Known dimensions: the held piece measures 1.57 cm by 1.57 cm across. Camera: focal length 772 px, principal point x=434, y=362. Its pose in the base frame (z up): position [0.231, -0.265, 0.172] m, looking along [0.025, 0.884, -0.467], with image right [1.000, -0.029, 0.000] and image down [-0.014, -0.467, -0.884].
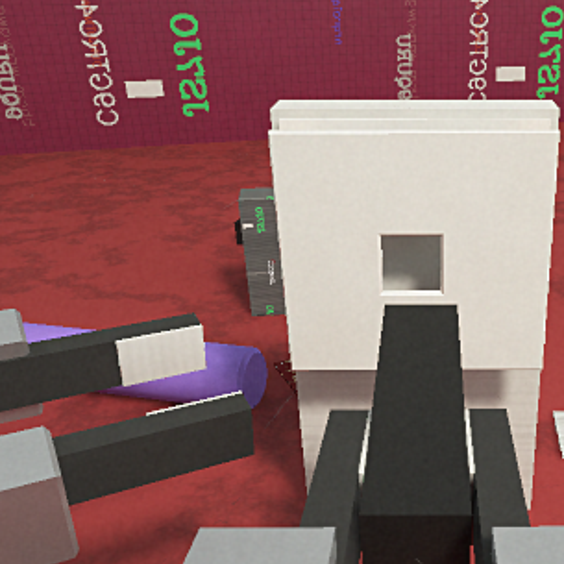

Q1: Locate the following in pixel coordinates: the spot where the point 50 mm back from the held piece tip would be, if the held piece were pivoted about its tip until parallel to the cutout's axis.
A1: x=418, y=470
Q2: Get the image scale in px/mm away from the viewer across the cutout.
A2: 3.5
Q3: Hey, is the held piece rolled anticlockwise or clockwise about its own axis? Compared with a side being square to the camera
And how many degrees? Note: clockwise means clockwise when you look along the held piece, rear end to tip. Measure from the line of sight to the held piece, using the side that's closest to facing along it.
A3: anticlockwise, 1.7°
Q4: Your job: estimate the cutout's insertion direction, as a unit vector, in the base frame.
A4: [0.02, 1.00, 0.00]
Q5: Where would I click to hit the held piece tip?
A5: x=421, y=336
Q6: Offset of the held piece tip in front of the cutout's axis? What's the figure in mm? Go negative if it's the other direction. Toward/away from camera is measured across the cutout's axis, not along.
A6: -0.1
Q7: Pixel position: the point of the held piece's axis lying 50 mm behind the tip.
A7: x=418, y=477
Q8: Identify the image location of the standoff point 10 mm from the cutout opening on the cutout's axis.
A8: x=410, y=279
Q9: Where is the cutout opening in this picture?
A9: x=411, y=265
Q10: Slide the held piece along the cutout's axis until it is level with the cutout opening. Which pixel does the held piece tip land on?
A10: x=422, y=266
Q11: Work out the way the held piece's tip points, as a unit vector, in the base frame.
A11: [0.03, 1.00, 0.03]
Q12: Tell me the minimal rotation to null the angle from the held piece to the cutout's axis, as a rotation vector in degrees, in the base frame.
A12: [-2, 0, 0]
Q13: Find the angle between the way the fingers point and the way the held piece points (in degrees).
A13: 6.8°
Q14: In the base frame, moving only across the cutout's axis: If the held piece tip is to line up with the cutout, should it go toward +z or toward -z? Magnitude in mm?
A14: +z, 0.2 mm
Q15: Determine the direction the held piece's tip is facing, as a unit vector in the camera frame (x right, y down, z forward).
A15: [0.00, -0.49, 0.87]
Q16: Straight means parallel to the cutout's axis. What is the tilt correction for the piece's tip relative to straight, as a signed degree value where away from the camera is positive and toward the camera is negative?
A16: +1.8°
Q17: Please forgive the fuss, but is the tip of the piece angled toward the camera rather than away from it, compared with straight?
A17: Yes
